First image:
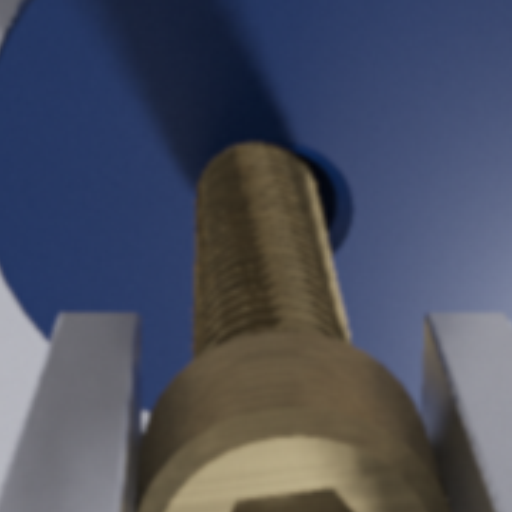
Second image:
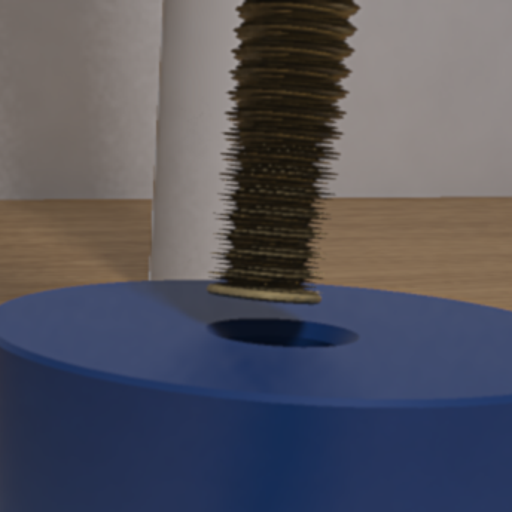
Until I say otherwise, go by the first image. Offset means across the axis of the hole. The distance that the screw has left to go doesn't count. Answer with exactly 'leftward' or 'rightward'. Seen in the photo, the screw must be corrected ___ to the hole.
rightward
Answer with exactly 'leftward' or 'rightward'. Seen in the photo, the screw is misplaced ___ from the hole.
leftward
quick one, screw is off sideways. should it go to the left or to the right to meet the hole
to the right
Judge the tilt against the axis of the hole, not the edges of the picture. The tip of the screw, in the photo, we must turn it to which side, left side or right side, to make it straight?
right
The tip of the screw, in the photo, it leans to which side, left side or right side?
left
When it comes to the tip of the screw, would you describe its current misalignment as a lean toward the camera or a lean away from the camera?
Away
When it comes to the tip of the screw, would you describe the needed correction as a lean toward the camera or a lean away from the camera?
Toward
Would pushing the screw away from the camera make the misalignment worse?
No
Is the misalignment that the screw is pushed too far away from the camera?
No
